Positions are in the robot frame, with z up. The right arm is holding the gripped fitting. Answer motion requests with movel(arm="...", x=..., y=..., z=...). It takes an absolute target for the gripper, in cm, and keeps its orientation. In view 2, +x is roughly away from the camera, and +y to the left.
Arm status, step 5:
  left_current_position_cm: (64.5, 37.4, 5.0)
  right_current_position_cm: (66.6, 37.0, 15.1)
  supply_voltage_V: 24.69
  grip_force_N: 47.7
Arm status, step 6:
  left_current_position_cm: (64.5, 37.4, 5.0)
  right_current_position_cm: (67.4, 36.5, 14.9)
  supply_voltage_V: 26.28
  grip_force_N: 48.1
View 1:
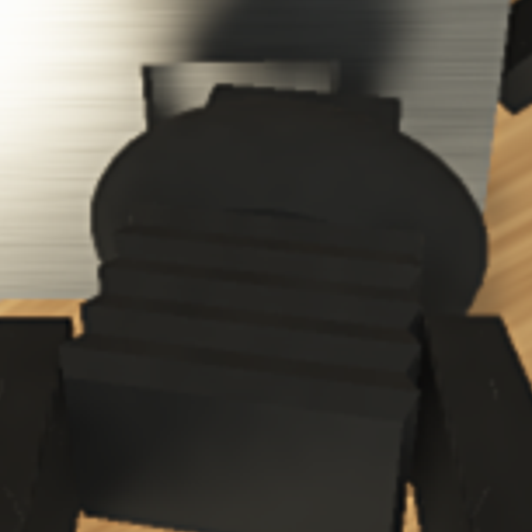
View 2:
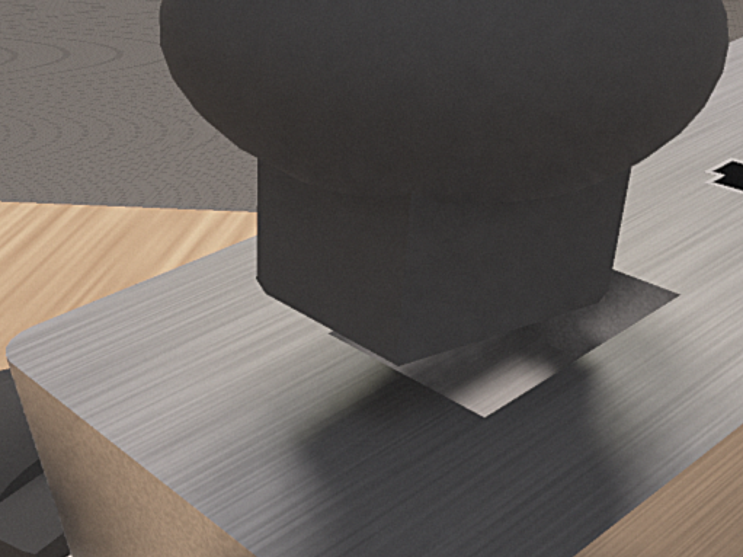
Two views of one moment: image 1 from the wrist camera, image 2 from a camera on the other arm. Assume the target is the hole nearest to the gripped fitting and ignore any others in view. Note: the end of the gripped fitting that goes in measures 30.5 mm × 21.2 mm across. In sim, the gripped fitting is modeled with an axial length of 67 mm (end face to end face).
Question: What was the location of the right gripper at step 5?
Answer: (66.6, 37.0, 15.1)
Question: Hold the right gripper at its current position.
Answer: movel(arm="right", x=67.4, y=36.5, z=14.9)
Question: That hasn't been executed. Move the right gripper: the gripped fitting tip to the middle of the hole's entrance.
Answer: movel(arm="right", x=68.2, y=35.7, z=14.3)
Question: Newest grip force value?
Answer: 48.1 N
